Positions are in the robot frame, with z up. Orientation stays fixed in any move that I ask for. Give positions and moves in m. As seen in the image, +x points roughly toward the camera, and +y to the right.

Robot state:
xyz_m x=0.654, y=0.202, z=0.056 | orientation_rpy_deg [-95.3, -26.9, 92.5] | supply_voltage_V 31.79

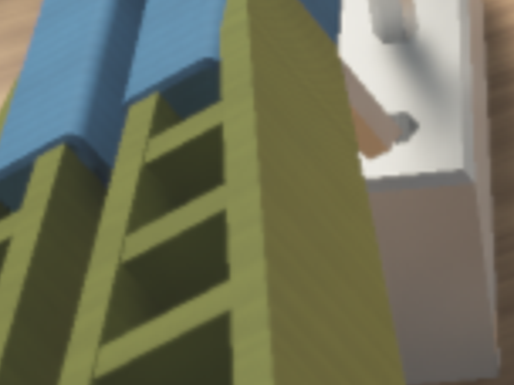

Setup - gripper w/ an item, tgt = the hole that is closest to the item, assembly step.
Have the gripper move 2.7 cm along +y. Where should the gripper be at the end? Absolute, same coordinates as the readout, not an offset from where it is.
x=0.654, y=0.229, z=0.056
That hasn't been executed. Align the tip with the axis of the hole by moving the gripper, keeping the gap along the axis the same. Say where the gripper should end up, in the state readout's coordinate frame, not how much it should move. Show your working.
Now at x=0.654, y=0.202, z=0.056
Move by x=-0.006, y=0.000, z=0.000
x: 0.654 - 0.006 = 0.648
y: 0.202 + 0.000 = 0.202
z: 0.056 + 0.000 = 0.056
So: x=0.648, y=0.202, z=0.056
